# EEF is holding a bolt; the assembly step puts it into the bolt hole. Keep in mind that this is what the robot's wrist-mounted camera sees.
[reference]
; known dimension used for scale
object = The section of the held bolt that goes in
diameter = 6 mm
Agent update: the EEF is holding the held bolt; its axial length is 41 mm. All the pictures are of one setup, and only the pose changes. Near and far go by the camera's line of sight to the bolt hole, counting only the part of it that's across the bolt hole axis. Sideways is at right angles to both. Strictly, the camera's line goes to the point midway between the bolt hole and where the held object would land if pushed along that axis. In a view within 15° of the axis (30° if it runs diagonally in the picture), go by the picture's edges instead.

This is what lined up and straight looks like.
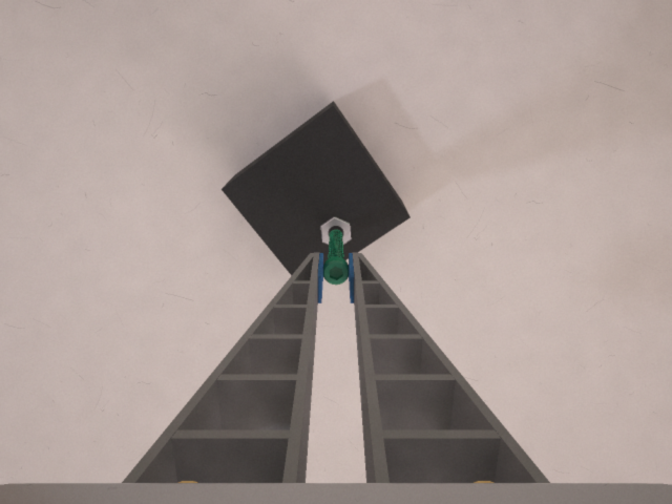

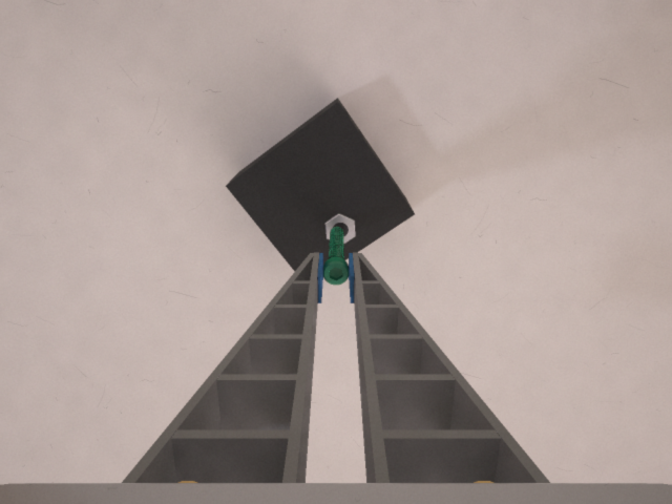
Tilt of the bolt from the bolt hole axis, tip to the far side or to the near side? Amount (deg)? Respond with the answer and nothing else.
near side, 2 deg
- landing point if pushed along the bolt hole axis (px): x=336, y=230
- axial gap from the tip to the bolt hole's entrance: 3.3 mm

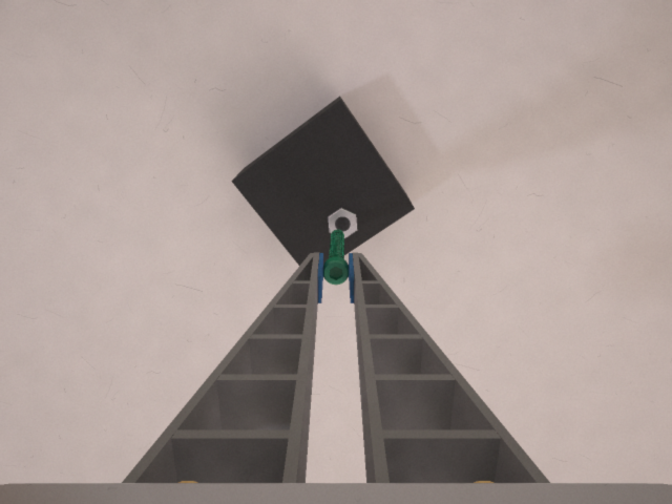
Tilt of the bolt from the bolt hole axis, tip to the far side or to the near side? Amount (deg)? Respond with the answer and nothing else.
0 deg
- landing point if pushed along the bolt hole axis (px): x=337, y=227
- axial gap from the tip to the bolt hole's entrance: 10.7 mm

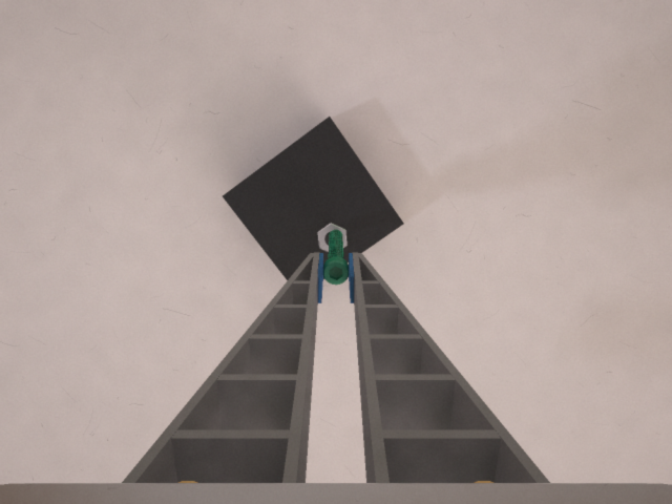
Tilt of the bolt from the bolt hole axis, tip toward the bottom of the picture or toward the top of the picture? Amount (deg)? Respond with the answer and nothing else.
up, 7 deg
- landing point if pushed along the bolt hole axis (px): x=335, y=231
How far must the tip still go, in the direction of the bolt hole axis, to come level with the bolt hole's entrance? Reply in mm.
Can't tell exactly from nearly end-on: probably 3 to 26 mm. A look from the side would settle it.

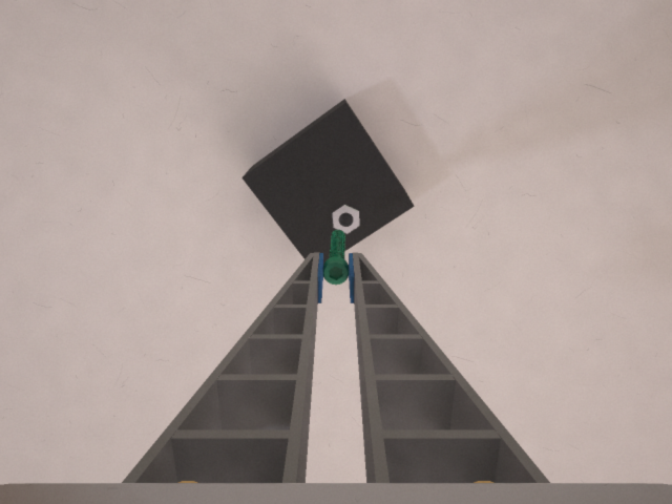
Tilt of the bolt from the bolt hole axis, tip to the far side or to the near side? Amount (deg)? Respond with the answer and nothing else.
0 deg
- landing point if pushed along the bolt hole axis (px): x=338, y=219
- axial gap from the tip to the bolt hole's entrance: 23.6 mm

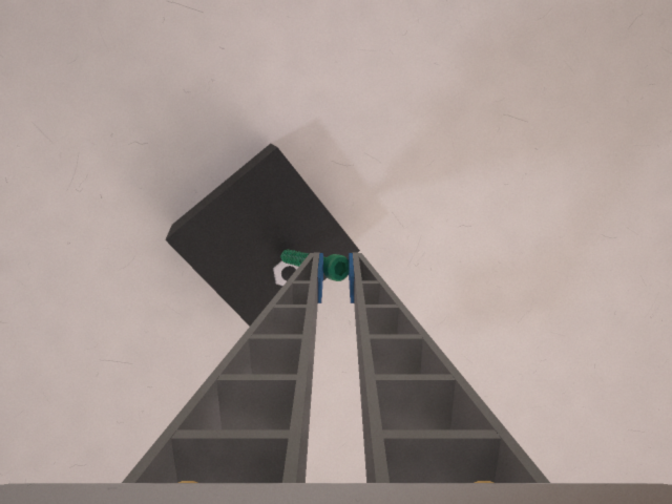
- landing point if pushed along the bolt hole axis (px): x=286, y=255
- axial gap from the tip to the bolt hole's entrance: 1.7 mm

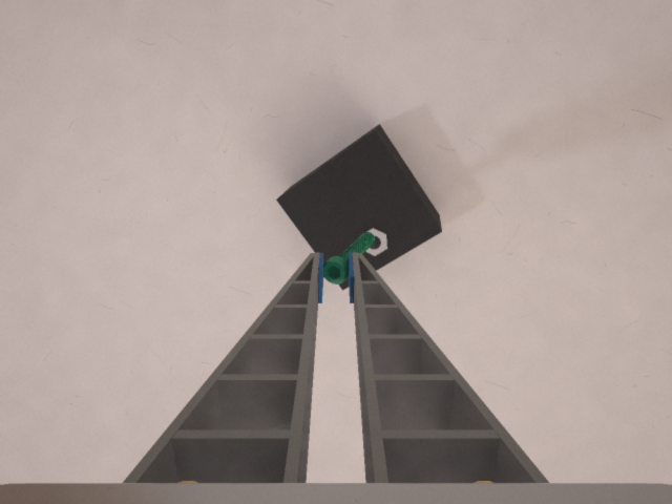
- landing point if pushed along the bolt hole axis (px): x=374, y=219
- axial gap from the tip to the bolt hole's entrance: 28.4 mm

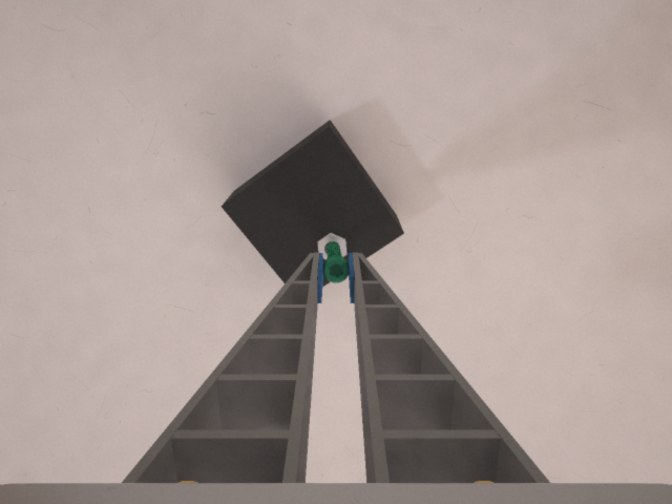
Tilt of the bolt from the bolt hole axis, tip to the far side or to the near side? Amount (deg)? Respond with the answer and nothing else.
far side, 9 deg
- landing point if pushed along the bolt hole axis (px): x=333, y=241
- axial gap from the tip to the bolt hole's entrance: 7.6 mm
